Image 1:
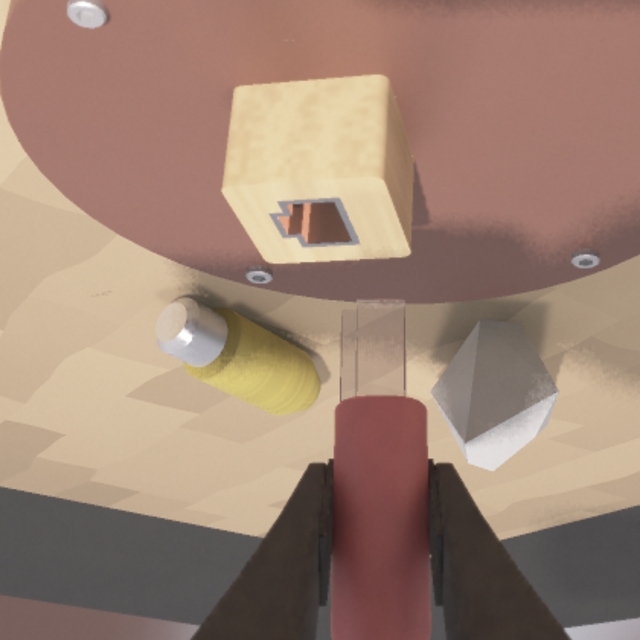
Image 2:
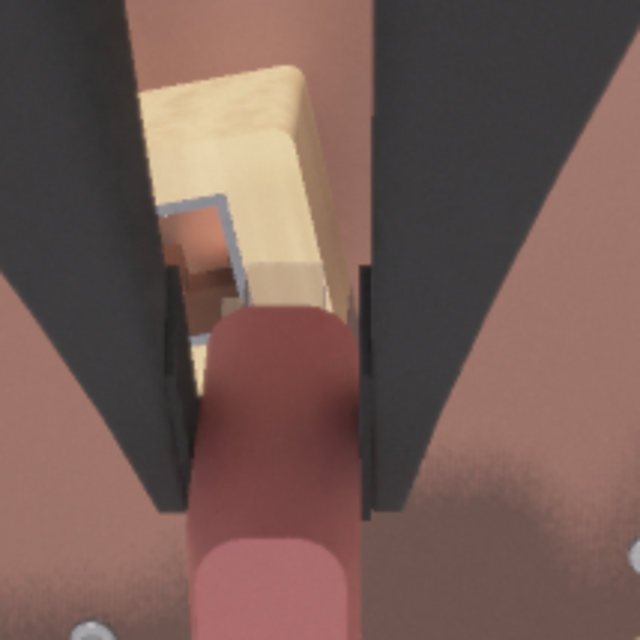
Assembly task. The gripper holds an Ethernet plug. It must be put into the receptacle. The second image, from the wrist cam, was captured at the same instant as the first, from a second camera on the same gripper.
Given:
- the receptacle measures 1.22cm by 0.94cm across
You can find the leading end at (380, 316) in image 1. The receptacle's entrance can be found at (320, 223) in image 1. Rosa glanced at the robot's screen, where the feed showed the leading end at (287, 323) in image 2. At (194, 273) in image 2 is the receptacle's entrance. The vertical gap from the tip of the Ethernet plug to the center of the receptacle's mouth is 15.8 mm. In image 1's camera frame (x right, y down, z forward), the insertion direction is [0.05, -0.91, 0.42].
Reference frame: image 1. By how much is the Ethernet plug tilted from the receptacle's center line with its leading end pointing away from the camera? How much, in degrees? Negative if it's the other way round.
0.6
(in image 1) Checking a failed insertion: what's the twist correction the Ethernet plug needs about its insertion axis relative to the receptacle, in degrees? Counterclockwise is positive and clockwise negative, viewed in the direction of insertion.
11.3°
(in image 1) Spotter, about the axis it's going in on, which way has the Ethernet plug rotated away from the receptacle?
Clockwise
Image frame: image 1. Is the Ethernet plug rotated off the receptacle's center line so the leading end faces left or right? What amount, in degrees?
2.6° left
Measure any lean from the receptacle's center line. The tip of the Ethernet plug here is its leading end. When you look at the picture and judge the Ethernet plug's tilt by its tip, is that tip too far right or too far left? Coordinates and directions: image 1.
The tip is too far left.
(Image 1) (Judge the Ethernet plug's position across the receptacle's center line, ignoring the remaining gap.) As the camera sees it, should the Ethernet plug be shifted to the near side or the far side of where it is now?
the far side
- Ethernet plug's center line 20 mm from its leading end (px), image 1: (380, 452)
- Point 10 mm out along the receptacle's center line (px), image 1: (315, 283)
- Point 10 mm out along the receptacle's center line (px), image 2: (183, 319)
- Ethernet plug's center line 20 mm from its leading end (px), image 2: (282, 430)
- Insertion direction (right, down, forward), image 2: [0.03, -0.59, 0.81]
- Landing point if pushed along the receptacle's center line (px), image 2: (298, 250)
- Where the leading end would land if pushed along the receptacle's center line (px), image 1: (385, 217)
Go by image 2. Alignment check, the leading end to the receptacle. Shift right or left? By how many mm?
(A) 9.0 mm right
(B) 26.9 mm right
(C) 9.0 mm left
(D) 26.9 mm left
C
